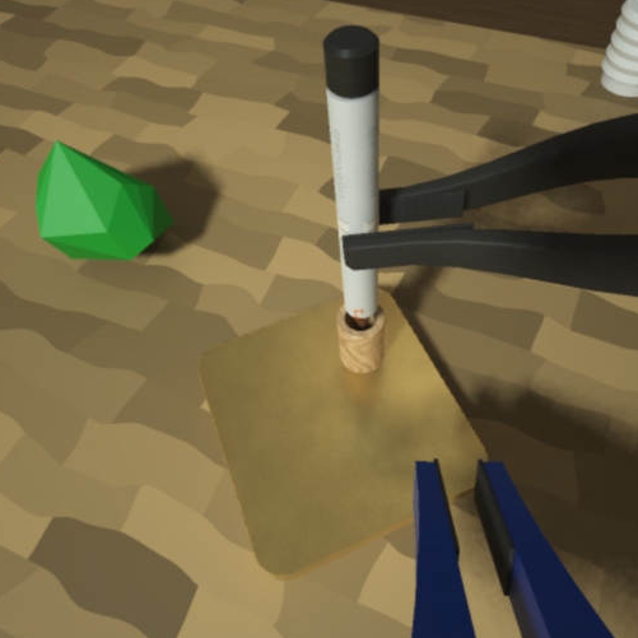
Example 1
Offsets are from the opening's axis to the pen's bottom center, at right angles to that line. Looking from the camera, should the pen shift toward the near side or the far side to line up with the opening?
Far side
